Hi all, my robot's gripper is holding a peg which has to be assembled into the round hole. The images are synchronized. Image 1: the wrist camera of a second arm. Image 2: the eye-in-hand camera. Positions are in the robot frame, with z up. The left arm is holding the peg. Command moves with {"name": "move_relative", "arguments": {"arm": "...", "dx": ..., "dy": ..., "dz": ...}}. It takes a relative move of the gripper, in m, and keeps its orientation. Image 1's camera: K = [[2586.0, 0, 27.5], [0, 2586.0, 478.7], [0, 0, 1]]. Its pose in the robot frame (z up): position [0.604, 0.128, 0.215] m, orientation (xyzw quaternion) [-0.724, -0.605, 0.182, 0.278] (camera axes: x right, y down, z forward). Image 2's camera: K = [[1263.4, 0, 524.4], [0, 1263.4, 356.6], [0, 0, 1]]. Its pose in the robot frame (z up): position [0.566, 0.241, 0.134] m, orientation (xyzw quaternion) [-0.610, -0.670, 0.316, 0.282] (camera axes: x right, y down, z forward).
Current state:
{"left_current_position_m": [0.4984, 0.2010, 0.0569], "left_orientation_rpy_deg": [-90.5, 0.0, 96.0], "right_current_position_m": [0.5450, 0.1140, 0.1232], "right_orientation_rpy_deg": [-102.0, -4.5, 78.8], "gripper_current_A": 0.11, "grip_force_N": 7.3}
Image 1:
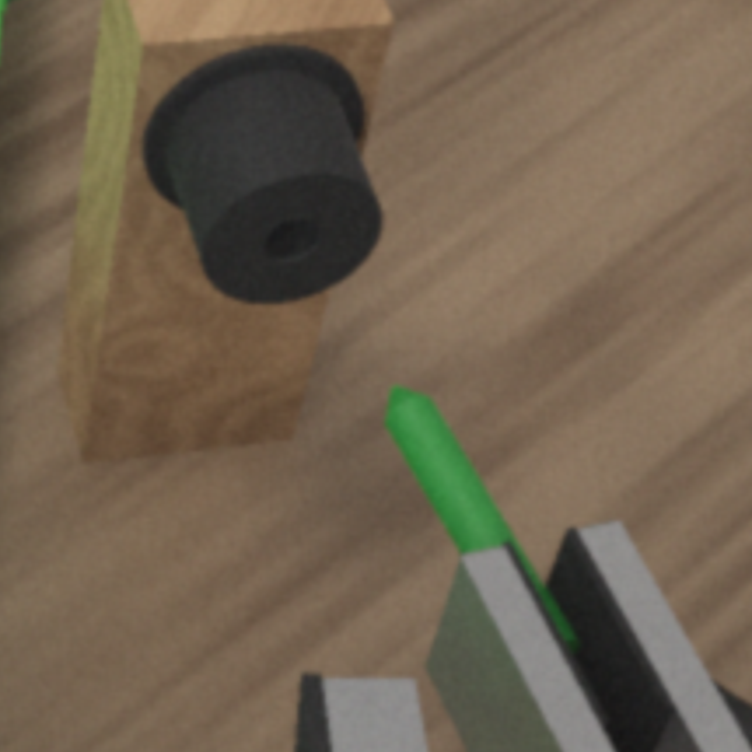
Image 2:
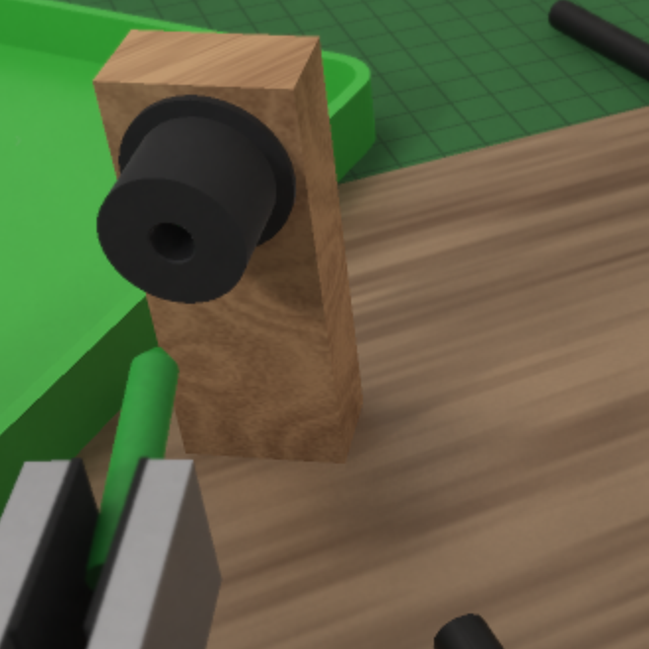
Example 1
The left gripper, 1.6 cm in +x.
{"name": "move_relative", "arguments": {"arm": "left", "dx": 0.0160, "dy": 0.0000, "dz": 0.0000}}
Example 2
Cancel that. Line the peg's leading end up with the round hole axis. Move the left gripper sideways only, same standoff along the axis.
{"name": "move_relative", "arguments": {"arm": "left", "dx": 0.0000, "dy": -0.0041, "dz": 0.0004}}
